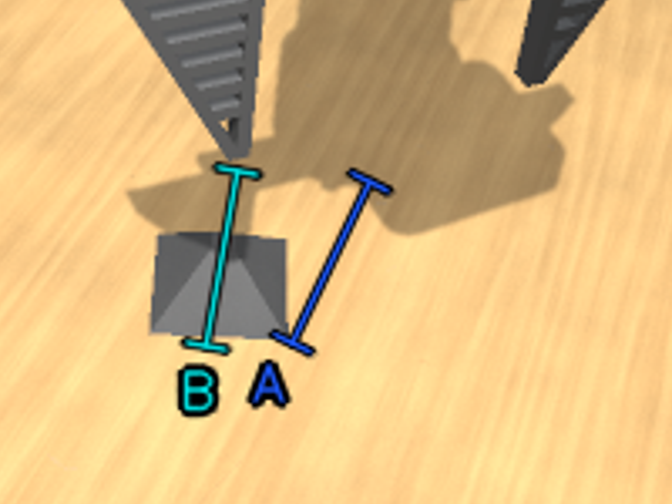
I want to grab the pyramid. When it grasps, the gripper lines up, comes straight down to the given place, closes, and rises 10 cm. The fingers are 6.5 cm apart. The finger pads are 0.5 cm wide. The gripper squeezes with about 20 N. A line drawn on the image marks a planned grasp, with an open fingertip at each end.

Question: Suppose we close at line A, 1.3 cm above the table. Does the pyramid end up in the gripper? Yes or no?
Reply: No
